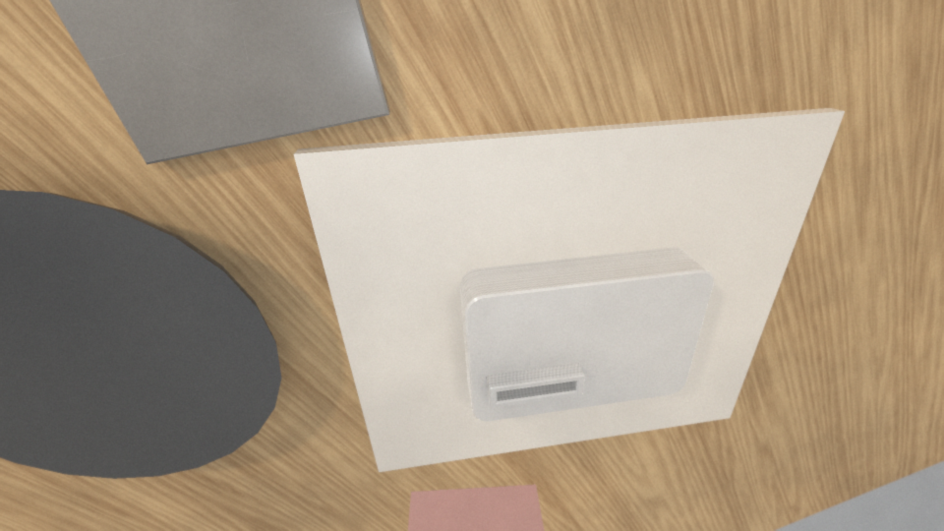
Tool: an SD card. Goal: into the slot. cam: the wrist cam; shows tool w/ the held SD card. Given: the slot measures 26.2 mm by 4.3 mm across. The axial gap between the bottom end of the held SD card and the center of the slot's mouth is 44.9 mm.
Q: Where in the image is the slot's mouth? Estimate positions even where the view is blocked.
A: [537, 392]
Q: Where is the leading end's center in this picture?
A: [474, 490]
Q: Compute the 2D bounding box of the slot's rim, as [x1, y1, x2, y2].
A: [497, 381, 577, 402]
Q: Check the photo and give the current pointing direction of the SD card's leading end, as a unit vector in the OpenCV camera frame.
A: [-0.06, -0.51, 0.86]
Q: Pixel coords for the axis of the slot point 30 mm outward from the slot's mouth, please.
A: [566, 478]
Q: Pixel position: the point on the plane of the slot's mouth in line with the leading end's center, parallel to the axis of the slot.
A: [454, 341]
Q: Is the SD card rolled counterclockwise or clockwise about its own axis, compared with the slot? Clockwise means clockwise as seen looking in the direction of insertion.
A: clockwise
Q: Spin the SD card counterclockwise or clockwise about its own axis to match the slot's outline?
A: counterclockwise
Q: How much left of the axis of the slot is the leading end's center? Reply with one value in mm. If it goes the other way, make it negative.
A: 20.7
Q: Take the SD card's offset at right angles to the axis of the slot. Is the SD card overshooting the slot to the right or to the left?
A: left
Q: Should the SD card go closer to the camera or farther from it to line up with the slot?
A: Farther
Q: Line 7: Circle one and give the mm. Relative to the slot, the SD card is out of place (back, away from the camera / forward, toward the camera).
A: Forward, toward the camera, 28.8 mm
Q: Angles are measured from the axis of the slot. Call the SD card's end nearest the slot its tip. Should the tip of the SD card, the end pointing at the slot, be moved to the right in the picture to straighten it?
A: No
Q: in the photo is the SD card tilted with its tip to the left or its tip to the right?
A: right
